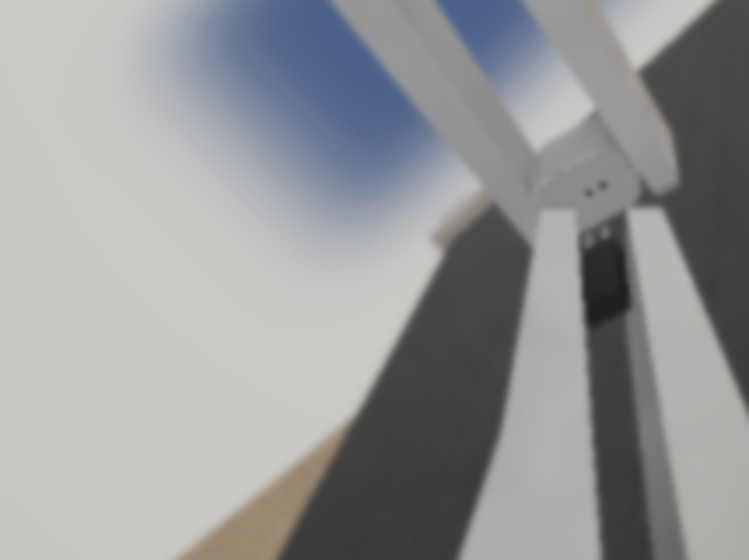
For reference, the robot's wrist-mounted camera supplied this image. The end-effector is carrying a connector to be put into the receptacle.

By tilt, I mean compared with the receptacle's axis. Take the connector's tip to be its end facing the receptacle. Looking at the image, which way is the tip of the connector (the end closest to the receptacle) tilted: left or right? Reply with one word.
left
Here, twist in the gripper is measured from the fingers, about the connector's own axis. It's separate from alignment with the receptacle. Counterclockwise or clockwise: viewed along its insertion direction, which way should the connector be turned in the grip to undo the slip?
It should be turned clockwise in the grip.
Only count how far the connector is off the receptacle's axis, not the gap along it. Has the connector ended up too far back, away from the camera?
Yes
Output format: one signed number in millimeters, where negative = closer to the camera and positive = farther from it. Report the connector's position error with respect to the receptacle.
1.5
